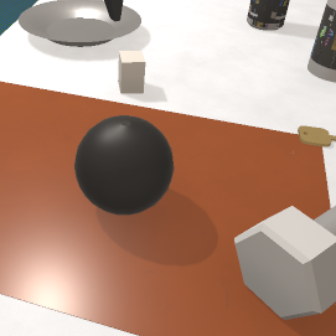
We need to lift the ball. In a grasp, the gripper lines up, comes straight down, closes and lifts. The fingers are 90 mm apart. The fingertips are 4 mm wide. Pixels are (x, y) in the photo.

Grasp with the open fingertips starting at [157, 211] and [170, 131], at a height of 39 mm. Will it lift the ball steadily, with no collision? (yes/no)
no
